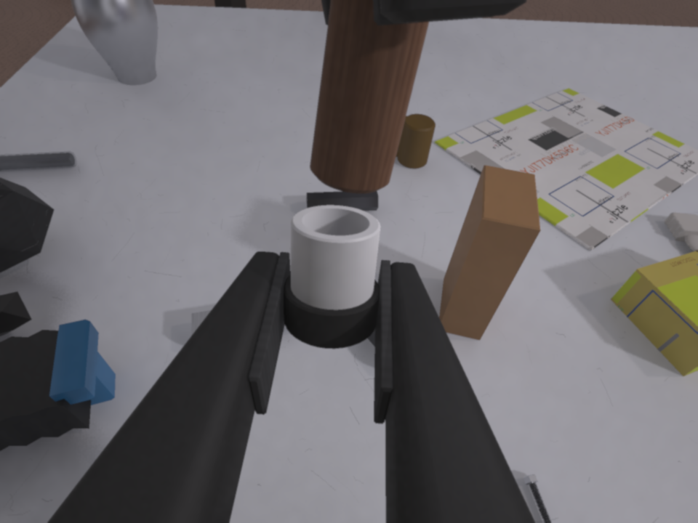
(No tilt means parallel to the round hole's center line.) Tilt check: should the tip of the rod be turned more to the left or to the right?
right

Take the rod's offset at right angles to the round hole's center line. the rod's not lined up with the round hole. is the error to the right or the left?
to the right

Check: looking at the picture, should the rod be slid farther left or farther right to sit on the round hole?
Farther left

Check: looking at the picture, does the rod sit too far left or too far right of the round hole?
Too far right

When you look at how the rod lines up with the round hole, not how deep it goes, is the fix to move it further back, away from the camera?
Yes

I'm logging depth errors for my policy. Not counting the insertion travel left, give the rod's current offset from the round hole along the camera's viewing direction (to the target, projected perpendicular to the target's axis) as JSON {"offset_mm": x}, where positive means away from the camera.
{"offset_mm": -9.9}

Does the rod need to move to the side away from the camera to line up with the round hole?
Yes

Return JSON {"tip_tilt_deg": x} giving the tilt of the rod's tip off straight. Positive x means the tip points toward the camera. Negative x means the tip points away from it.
{"tip_tilt_deg": -5.8}

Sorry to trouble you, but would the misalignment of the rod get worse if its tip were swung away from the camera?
Yes

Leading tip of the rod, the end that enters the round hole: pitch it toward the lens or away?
Toward the lens
